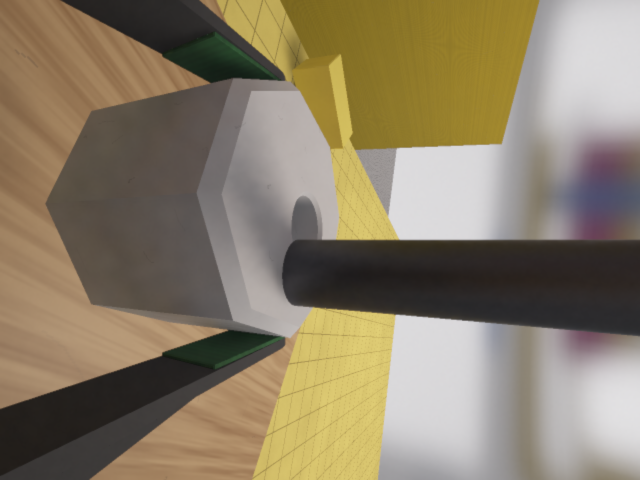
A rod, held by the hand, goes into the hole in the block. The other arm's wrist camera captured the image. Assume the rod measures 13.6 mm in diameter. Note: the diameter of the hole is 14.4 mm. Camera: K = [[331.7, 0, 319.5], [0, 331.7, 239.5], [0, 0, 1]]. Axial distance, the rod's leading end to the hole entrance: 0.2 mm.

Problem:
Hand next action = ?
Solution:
Move the rod 9.4 mm toward the top of the picture and 5.1 mm to the far side. Then slide it straight in.
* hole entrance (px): [308, 228]
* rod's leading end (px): [298, 272]
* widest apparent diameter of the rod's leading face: 66 px
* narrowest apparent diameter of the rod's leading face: 29 px
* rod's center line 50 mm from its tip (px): [604, 285]
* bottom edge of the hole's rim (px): [308, 261]
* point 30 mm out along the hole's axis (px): [456, 226]
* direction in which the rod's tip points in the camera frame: [-0.92, 0.00, 0.39]
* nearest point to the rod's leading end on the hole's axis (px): [309, 228]
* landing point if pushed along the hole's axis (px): [297, 272]
